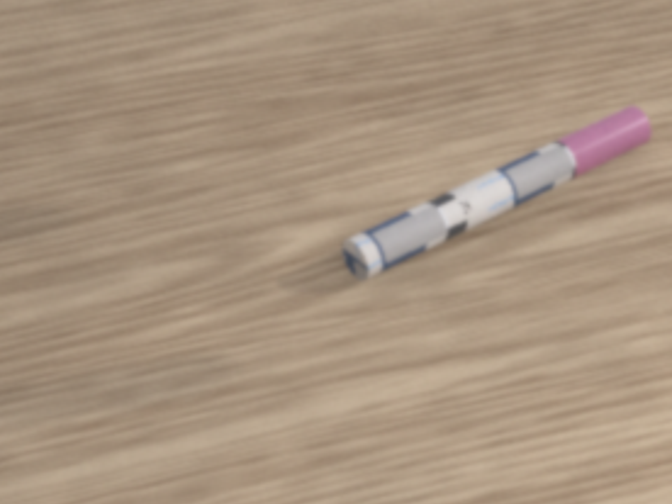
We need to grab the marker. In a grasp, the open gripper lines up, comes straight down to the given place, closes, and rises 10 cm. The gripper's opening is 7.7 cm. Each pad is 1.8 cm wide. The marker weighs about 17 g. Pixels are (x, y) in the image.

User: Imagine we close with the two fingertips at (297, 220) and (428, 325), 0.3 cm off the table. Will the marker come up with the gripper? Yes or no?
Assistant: Yes
